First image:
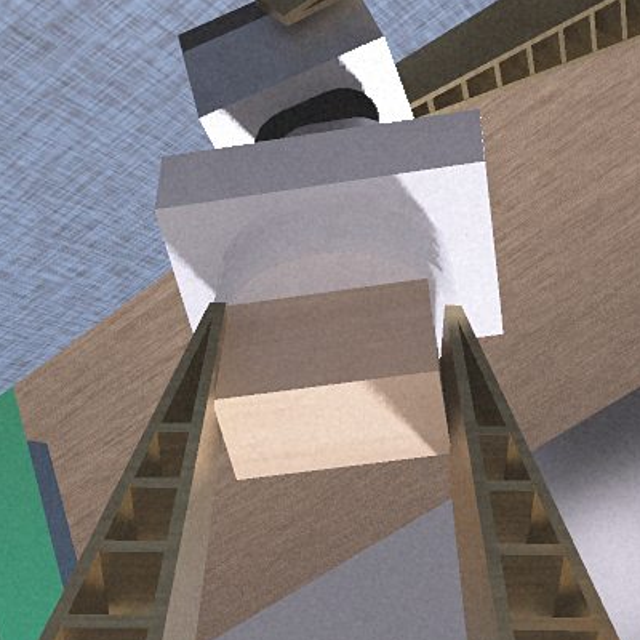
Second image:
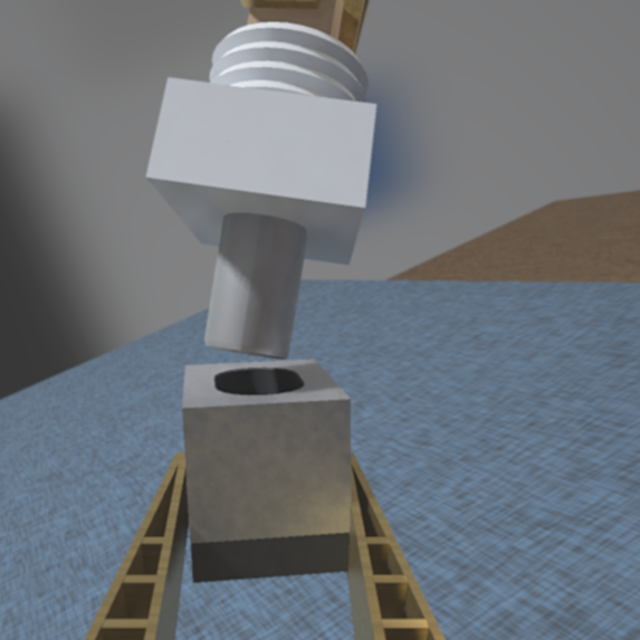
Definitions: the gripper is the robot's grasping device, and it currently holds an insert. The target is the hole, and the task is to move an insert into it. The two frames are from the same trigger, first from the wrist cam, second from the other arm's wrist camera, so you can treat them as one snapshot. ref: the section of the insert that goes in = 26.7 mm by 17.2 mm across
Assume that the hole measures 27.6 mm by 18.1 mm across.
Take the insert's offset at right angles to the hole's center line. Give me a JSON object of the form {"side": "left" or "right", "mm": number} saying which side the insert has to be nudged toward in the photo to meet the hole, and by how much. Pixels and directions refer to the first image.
{"side": "left", "mm": 2}
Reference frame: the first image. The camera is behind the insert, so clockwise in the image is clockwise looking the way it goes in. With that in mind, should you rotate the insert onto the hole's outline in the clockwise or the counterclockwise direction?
Rotate it in the counterclockwise direction.
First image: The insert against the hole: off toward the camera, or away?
away
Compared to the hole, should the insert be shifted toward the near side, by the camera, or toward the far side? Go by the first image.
Toward the near side, 2 mm.
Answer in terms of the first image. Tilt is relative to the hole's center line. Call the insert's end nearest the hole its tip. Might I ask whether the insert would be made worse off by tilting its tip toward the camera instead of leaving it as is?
No
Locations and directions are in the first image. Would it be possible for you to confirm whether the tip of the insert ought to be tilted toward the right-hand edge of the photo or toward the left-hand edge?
It ought to be tilted toward the left-hand edge.
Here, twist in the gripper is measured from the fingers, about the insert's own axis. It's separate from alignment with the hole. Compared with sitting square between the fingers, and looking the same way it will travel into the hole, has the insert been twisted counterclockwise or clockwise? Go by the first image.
counterclockwise
